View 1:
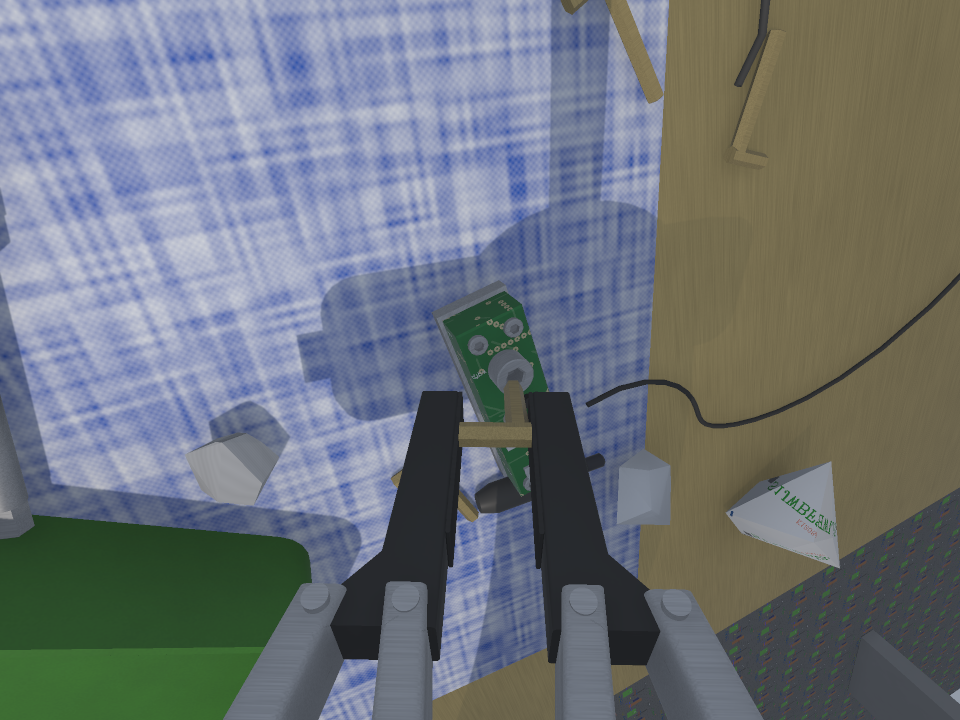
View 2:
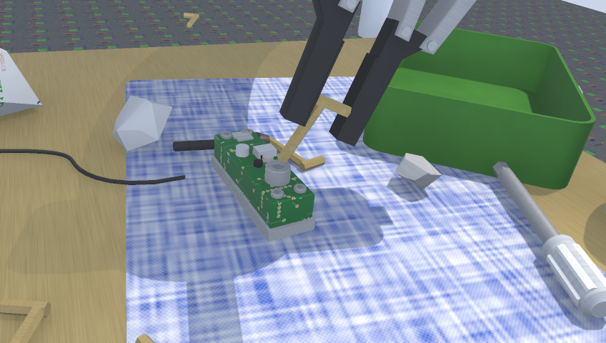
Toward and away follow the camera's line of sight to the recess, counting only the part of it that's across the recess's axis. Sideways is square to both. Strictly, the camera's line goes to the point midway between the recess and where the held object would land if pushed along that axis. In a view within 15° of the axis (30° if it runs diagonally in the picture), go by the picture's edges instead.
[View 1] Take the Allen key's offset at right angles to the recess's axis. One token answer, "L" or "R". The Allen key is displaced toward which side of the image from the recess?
L
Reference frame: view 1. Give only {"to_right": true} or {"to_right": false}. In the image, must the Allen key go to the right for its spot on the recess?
{"to_right": true}
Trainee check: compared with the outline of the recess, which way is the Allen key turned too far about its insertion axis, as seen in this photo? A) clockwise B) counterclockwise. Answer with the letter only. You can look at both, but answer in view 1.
A
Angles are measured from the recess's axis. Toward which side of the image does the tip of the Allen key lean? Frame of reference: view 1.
Right
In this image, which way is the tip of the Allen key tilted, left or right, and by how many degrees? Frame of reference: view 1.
Right, 9 degrees
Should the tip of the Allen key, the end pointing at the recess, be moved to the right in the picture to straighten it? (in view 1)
No
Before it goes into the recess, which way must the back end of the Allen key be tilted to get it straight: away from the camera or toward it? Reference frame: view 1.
The back end must be tilted 24° away from the camera.
